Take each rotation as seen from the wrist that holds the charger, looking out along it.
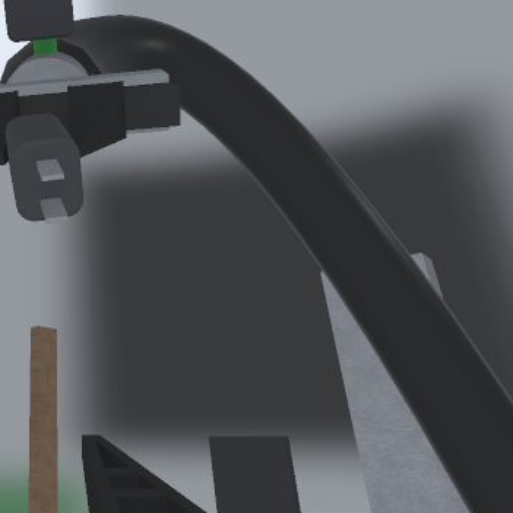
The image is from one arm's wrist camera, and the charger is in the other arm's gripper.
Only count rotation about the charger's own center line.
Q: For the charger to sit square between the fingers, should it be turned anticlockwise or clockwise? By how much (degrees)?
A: 0°
